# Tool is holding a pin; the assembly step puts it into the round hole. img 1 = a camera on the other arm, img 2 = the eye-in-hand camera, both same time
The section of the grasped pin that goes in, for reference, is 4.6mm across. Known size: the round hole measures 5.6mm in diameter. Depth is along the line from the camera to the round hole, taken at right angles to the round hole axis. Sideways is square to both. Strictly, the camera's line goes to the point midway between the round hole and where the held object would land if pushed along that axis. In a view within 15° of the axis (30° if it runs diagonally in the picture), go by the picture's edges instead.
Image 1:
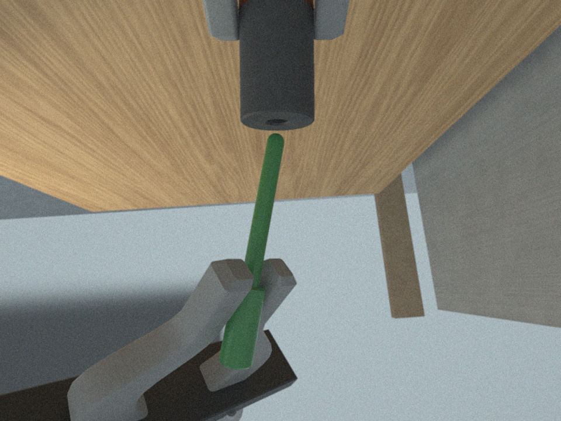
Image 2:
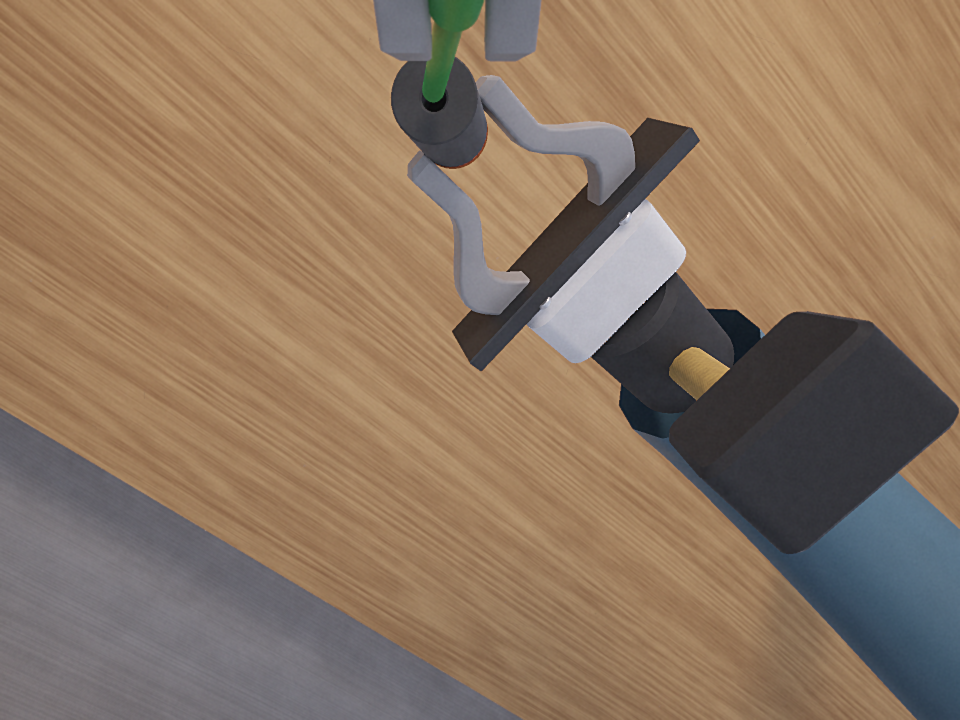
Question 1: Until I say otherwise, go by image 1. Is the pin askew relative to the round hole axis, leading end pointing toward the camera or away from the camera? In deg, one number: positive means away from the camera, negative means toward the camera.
10
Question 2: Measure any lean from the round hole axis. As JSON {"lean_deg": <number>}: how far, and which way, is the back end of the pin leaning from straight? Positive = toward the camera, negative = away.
{"lean_deg": 10}
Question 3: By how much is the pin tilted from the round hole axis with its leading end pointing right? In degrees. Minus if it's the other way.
10
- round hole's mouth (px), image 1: (277, 122)
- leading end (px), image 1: (277, 134)
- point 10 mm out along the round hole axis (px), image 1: (278, 160)
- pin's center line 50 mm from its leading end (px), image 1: (241, 331)
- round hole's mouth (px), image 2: (433, 98)
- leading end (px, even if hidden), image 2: (432, 93)
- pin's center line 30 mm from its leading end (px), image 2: (446, 32)
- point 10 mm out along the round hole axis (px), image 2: (425, 82)
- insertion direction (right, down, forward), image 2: [0.09, -0.17, 0.98]
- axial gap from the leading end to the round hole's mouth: 3 mm
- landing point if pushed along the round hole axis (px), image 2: (434, 98)
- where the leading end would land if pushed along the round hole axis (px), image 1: (276, 122)
